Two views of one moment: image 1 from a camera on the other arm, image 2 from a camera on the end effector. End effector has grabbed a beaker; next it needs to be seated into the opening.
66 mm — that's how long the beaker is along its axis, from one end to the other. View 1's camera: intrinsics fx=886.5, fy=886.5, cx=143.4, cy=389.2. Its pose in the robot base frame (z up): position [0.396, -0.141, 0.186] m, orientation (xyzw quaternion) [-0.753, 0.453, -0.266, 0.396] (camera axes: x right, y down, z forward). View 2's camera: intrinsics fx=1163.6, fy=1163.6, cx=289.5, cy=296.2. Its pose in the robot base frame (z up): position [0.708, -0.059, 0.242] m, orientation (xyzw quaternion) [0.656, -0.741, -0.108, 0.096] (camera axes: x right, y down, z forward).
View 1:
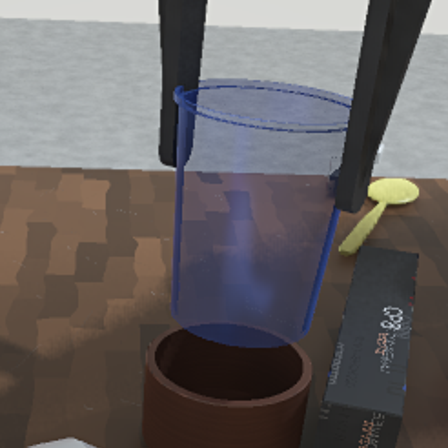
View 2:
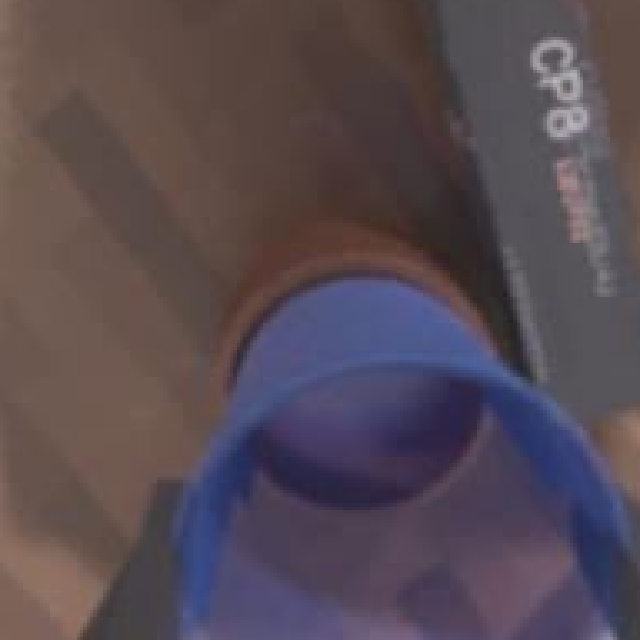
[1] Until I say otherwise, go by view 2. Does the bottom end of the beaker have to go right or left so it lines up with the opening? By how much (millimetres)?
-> 0.9 mm left
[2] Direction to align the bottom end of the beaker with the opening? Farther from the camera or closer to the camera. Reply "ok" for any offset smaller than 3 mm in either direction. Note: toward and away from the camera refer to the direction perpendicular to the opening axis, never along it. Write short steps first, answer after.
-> View 2: tip at x=363, y=402, opening at x=356, y=394
View 1: tip at x=240, y=315, opening at x=228, y=359
Let g be the gap along the axis, d the offset away from view 2's camera, and s the offset to the right in view 2
s ≈ 0.9 mm
In view 2 it looks 1.5 mm out along the axis: 0.37 g + 0.93 d - 0.01 s = 1.5
In view 1 it looks 14.0 mm out along the axis: 0.86 g - 0.49 d - 0.15 s = 14.0
Solving: g = 14.2 mm, d = -4.0 mm
Final answer: farther
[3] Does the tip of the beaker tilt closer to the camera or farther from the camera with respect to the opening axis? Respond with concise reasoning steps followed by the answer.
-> Tip at x=363, y=402
50 mm back along its center line: x=388, y=521
If it were straight, that would be at x=386, y=545
The difference has a component of 22.6 px closer to the camera
At about 6.86 px/mm, that's 22.6 / 6.86 = 3.3 mm
Its tail end leans asin(3.3 / 50) = 4° that way, so its tip points farther from the camera
Final answer: farther
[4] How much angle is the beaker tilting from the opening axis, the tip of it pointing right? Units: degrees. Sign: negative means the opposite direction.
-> -1
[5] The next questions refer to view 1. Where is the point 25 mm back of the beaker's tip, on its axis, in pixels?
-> x=251, y=240
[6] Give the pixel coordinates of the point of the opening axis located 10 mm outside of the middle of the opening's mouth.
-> x=231, y=332
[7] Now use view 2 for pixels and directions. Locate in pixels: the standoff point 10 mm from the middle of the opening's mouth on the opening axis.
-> x=360, y=415
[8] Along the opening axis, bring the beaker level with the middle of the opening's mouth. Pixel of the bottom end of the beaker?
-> x=358, y=373
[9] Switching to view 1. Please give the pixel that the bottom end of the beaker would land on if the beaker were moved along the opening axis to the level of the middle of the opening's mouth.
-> x=235, y=354
